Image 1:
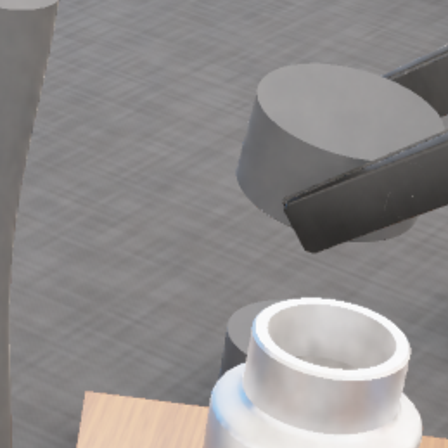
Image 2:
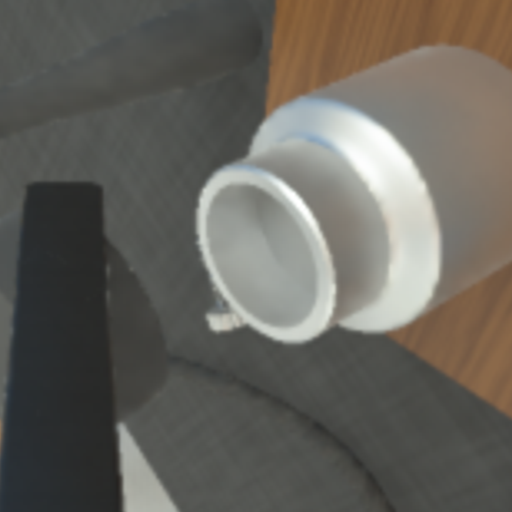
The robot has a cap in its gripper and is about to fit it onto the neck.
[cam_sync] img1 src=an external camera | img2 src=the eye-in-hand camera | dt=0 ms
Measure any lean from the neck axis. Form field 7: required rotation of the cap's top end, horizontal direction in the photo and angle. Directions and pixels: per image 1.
Left, 5°

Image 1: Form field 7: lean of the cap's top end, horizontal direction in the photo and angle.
Right, 5°
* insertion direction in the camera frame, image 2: [0.82, -0.39, 0.42]
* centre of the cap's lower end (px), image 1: [327, 191]
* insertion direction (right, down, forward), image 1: [-0.10, 0.83, 0.54]
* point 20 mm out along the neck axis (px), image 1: [347, 255]
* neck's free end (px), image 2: [258, 256]
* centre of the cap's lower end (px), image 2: [88, 302]
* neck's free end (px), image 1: [331, 336]
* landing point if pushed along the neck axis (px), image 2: [234, 232]
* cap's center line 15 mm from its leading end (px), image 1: [345, 129]
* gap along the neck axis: 34 mm
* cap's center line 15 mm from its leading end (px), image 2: [19, 347]
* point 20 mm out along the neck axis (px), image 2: [174, 299]

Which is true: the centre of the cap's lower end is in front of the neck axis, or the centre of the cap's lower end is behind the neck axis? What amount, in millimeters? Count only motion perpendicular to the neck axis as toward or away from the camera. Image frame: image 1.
behind, 1 mm
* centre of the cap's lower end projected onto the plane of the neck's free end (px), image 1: [301, 328]
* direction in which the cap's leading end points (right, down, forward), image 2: [0.76, -0.49, 0.42]

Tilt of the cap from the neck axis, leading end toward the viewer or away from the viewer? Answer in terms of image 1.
away

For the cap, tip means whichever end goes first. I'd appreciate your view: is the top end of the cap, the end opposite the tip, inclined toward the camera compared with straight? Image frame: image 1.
Yes

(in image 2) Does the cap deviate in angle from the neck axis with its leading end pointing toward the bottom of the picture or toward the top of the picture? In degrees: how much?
up, 7°
